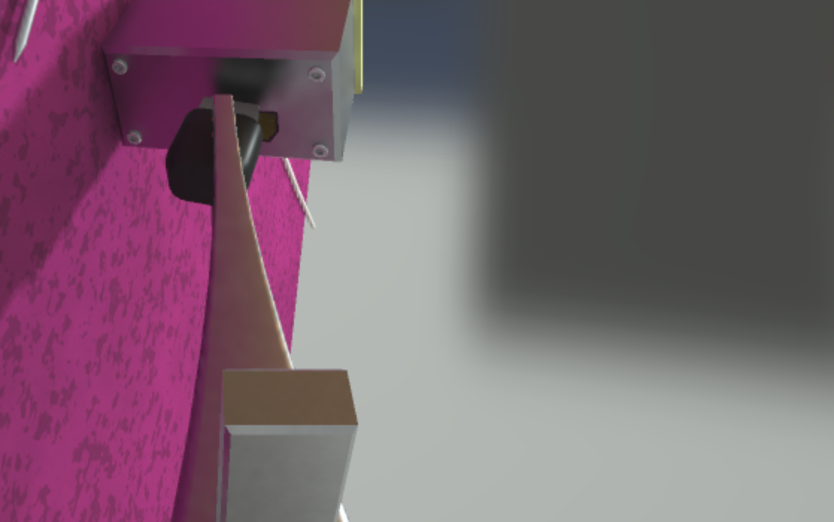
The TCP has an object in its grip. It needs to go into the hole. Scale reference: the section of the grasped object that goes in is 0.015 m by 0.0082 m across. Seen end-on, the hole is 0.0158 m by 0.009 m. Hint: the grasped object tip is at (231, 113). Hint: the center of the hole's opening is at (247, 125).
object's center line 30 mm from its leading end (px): (203, 178)
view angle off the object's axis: 34 deg
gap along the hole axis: 4.6 mm
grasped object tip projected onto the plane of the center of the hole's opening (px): (234, 103)
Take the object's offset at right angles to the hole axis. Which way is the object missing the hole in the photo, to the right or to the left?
It's missing it to the left.
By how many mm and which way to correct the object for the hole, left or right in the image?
5.5 mm right
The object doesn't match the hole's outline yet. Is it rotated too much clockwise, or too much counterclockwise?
It's rotated too much clockwise.
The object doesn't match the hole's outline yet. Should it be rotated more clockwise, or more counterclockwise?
It should be rotated more counterclockwise.
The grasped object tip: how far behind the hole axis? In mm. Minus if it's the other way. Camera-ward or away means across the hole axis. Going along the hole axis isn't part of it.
-5.5
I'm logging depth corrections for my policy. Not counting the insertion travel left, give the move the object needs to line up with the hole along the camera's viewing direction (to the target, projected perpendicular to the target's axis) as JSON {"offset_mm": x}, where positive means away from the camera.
{"offset_mm": 5.5}
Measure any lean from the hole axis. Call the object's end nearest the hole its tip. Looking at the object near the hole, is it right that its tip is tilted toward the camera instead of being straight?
No
